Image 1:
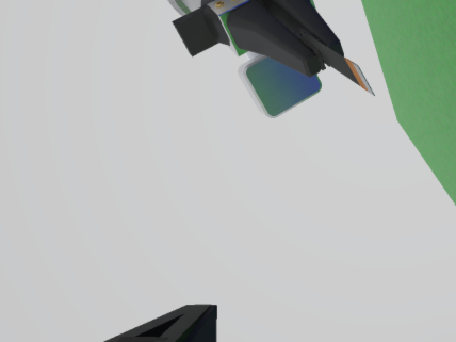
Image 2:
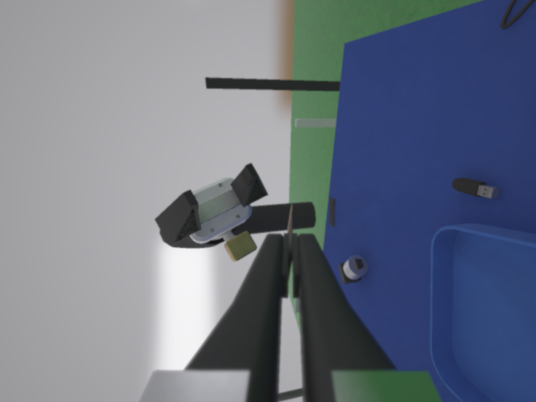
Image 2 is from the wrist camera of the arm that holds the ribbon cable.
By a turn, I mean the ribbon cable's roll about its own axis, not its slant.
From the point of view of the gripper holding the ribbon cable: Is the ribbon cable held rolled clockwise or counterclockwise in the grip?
Clockwise
